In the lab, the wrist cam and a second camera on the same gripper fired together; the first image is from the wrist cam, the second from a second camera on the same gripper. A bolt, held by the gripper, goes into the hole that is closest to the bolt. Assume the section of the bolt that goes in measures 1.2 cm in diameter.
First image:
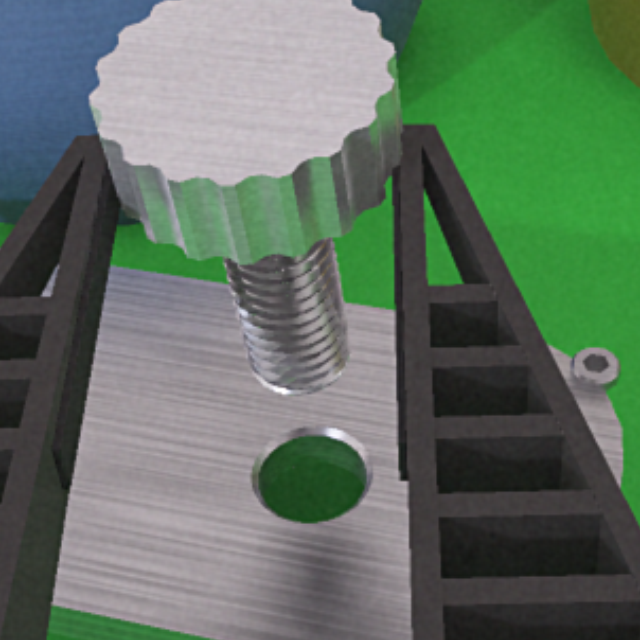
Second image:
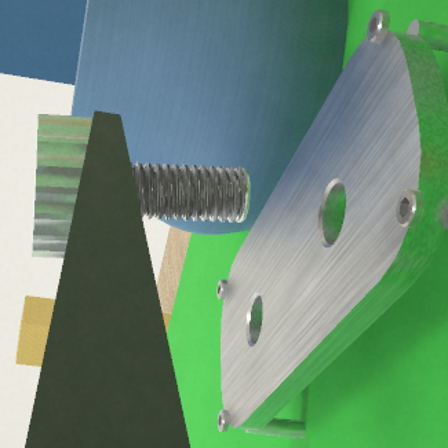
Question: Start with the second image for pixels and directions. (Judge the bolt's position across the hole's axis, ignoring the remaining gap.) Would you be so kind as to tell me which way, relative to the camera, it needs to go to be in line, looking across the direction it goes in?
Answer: Toward the camera

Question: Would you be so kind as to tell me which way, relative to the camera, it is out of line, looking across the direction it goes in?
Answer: Away from the camera

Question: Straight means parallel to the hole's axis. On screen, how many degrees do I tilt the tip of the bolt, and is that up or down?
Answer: 6°, down

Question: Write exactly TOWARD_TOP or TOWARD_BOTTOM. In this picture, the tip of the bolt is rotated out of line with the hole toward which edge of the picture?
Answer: TOWARD_TOP

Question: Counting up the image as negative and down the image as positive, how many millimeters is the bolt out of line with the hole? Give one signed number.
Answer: -0.9 mm

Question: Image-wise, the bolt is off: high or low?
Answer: High

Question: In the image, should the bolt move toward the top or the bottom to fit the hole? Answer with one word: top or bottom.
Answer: bottom

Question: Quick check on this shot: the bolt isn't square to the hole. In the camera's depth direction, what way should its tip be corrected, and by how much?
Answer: Toward the camera, 2°

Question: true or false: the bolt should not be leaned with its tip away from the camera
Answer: true

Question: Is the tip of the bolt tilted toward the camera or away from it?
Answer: away
